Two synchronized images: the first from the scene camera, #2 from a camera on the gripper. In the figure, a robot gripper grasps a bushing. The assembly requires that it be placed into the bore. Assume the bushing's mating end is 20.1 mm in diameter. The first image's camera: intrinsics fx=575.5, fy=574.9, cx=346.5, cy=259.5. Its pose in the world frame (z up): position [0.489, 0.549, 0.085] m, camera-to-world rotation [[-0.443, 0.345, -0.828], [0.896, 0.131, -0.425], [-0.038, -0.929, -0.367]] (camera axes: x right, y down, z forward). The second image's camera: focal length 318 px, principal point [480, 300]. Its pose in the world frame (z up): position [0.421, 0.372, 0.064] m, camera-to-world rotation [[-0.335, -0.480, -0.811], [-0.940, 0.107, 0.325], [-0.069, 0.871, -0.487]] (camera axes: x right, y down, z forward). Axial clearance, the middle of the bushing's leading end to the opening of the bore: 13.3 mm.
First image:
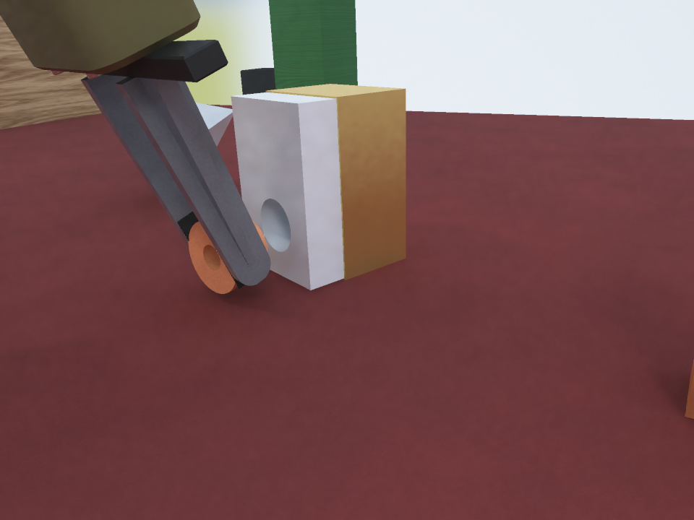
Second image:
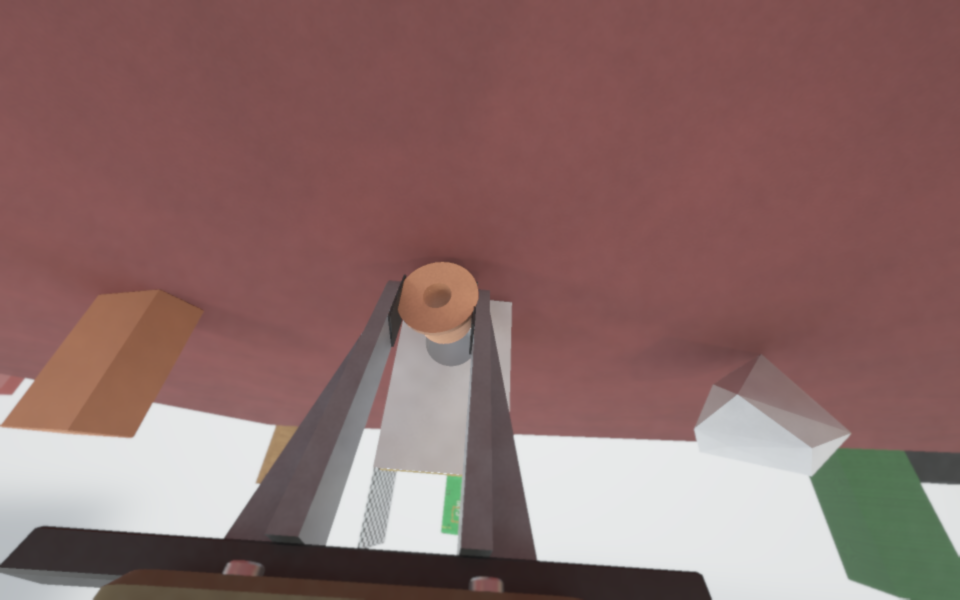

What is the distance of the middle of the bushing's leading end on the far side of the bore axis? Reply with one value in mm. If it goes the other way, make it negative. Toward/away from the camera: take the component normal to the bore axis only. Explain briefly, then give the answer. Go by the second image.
The second image: leading end at [446, 318], bore at [451, 341]
The first image: leading end at [249, 243], bore at [275, 225]
Let g be the gap along the axis, d the offset away from the second image's camera, and s the offset to the right in the second image
s ≈ -1.9 mm
In the second image it looks 8.3 mm out along the axis: 0.37 g + 0.93 d + 0.02 s = 8.3
In the first image it looks 11.1 mm out along the axis: 0.87 g + 0.11 d + 0.48 s = 11.1
Solving: g = 13.3 mm, d = 3.7 mm
So: 3.7
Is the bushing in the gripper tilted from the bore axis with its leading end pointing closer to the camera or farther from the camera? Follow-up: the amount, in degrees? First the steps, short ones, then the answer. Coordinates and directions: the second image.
Leading end at [446, 318]
10 mm back along its center line: [441, 306]
If it were straight, that would be at [446, 306]
The difference has a component of 0.8 px farther from the camera
At about 2.53 px/mm, that's 0.8 / 2.53 = 0.3 mm
Its rear end leans asin(0.3 / 10) = 2° that way, so its leading end points closer to the camera
So: Closer, 2°
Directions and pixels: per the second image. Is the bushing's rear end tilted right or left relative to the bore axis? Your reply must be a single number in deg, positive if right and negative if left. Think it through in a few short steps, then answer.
Leading end at [446, 318]
10 mm back along its center line: [441, 306]
If it were straight, that would be at [446, 306]
The difference has a component of 4.8 px left
At about 2.87 px/mm, that's 4.8 / 2.87 = 1.7 mm
Its rear end leans asin(1.7 / 10) = 10° that way, so its leading end points right
So: -10
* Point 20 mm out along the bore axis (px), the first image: [229, 237]
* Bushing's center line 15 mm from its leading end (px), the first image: [217, 255]
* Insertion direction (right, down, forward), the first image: [0.77, -0.26, 0.58]
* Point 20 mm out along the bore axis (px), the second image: [451, 320]
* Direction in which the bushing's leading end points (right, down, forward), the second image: [0.09, 0.50, 0.86]
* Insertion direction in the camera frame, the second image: [-0.08, 0.48, 0.87]
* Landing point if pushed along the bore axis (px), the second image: [447, 332]
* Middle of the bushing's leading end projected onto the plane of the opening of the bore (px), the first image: [279, 235]
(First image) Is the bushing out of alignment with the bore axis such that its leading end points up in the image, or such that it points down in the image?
Up
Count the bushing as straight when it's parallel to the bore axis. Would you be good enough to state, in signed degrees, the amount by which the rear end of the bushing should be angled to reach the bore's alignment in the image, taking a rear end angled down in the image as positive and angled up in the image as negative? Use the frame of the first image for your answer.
-4°
